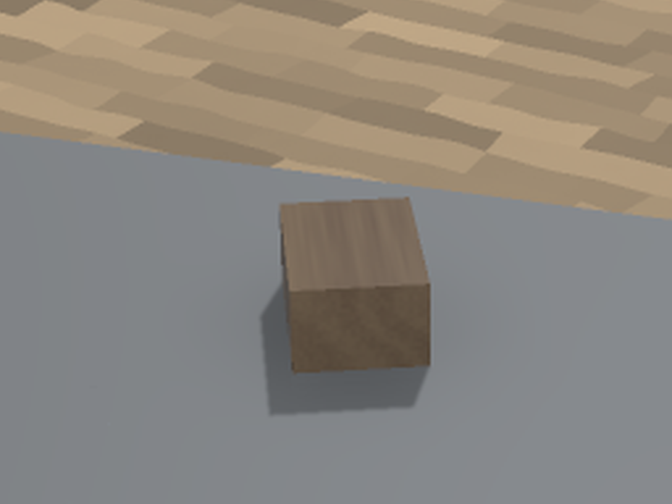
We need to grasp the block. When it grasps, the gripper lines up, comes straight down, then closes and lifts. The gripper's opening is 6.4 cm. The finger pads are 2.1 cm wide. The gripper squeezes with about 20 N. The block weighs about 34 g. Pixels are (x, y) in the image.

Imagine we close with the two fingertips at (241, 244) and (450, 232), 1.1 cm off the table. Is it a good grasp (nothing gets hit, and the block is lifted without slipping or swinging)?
Yes
